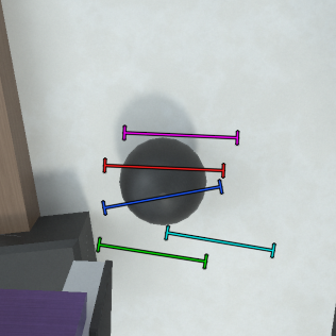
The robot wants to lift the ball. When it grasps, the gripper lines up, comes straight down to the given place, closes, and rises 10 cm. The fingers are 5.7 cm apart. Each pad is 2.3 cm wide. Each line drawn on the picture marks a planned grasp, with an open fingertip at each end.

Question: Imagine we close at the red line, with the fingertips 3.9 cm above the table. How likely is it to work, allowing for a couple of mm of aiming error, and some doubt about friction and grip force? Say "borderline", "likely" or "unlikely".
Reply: unlikely
